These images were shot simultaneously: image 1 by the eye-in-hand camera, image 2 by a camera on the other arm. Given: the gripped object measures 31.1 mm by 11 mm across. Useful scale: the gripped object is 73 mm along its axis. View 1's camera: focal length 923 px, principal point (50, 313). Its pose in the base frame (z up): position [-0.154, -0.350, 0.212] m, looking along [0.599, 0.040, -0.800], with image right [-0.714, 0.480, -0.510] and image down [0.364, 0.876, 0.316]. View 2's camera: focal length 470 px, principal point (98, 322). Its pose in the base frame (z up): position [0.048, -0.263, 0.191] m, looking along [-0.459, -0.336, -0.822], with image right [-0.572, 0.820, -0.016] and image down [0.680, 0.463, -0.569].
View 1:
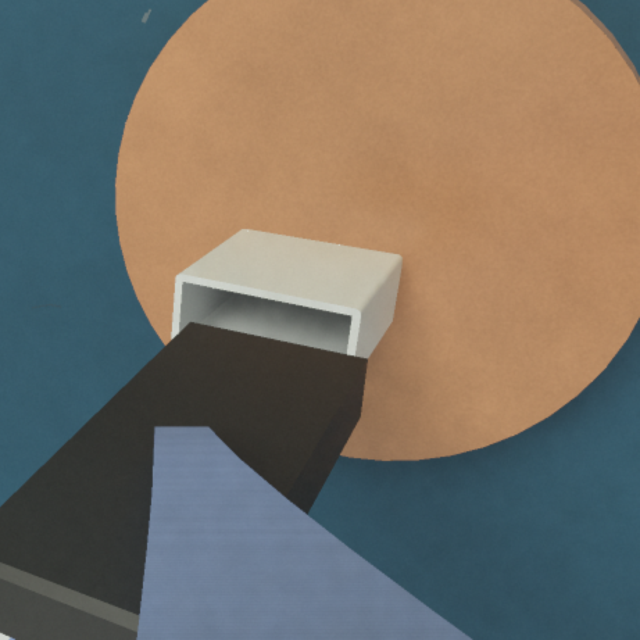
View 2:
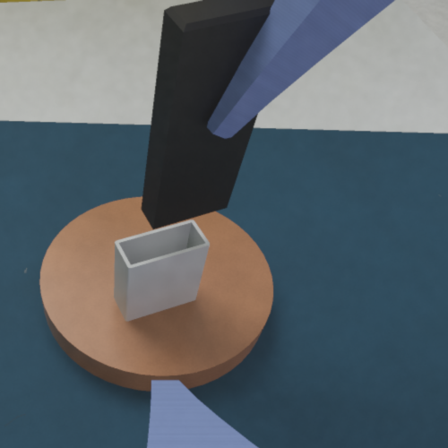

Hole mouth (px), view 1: (260, 329)
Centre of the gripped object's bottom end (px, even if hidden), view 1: (275, 364)
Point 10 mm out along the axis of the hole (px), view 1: (242, 347)
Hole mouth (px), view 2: (162, 243)
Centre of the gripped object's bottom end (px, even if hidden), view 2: (183, 210)
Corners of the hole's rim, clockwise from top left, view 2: (118, 242), (191, 222), (205, 243), (130, 265)
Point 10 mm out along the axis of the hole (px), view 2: (164, 224)
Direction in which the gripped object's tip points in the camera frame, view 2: [-0.01, 0.51, 0.86]
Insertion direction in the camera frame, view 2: [0.02, 0.57, 0.82]
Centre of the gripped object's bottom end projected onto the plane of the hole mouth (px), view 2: (178, 237)
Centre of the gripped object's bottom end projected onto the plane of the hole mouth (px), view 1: (299, 336)
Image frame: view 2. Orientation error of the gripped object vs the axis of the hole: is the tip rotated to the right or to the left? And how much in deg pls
Left, 2°
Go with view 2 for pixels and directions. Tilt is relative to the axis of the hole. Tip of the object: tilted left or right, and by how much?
Left by 2°
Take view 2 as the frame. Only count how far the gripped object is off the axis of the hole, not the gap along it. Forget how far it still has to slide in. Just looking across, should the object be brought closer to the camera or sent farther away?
closer
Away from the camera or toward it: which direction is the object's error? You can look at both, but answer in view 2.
Away from the camera.
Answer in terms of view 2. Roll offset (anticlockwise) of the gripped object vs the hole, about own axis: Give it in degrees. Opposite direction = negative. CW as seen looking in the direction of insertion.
1
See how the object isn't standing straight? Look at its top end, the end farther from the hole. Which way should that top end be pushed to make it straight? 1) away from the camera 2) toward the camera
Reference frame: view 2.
1
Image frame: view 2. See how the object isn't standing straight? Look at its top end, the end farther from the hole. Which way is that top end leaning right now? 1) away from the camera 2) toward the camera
2
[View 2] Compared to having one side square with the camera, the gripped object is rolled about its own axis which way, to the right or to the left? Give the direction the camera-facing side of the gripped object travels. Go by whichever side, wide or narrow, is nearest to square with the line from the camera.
Right
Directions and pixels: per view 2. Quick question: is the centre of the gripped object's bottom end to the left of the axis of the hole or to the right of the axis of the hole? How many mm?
Right, 6 mm
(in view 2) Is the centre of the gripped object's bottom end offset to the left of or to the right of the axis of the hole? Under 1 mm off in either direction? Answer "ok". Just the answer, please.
Right
